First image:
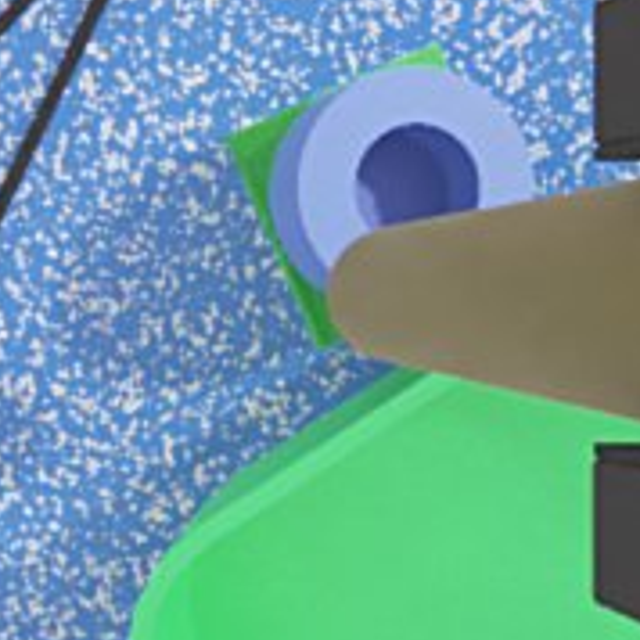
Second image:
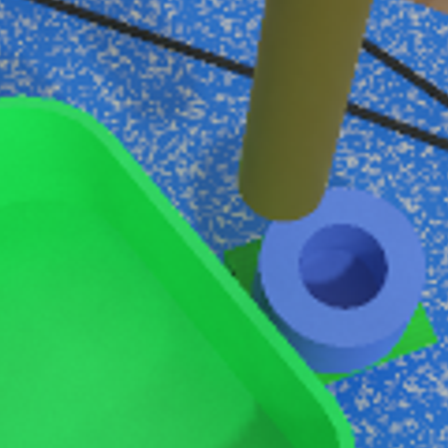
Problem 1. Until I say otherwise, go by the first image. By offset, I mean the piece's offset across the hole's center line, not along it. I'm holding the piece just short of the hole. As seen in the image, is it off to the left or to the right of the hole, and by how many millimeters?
To the left, 7.8 mm

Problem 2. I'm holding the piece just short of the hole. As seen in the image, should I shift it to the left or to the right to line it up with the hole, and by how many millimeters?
To the right, 7.8 mm

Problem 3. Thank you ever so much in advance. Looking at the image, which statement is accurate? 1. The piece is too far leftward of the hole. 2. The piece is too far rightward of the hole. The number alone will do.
1

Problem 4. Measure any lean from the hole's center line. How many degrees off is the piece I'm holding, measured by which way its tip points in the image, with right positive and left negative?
5°

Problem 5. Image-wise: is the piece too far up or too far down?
Too far down

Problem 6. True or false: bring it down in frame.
False

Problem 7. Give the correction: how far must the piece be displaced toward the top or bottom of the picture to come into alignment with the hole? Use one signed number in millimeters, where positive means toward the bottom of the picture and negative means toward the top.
-12.7 mm
